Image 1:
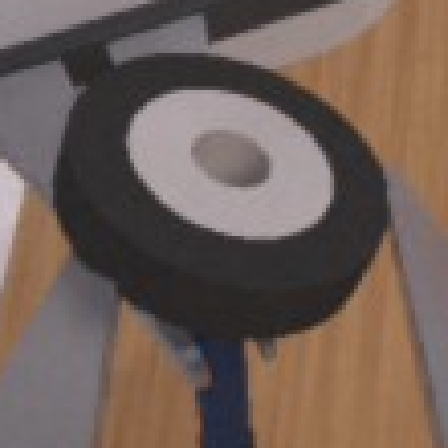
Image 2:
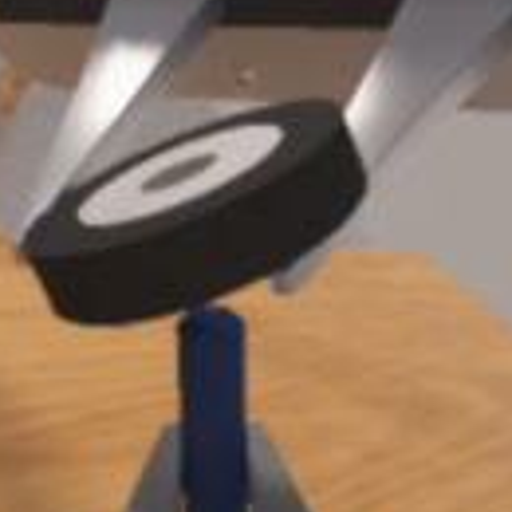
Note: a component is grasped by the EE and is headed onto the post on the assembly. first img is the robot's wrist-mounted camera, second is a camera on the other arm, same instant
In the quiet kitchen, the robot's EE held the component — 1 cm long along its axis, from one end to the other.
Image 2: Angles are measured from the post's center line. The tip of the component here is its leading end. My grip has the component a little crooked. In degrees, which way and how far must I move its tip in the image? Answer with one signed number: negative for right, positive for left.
21°
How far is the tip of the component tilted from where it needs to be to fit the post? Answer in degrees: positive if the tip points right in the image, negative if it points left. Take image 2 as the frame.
+21°
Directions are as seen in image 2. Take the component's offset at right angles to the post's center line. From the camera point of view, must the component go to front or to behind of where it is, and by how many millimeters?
To front, 1.8 mm
